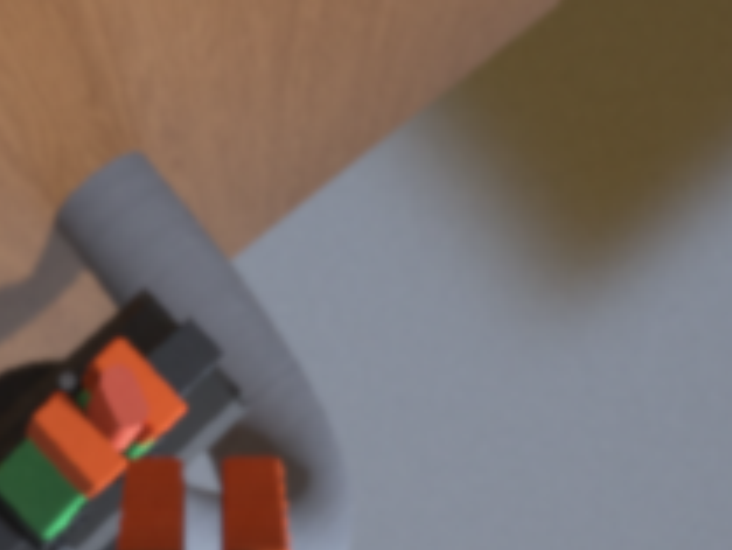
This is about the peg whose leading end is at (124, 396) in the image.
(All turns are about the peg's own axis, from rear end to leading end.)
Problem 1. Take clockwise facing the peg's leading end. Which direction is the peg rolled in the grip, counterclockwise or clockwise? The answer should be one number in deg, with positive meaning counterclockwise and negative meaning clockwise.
-19
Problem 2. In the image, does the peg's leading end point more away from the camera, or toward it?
toward
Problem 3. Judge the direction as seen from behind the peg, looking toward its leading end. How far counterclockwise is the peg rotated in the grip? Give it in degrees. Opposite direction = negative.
19
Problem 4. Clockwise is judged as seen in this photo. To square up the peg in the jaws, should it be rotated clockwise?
no
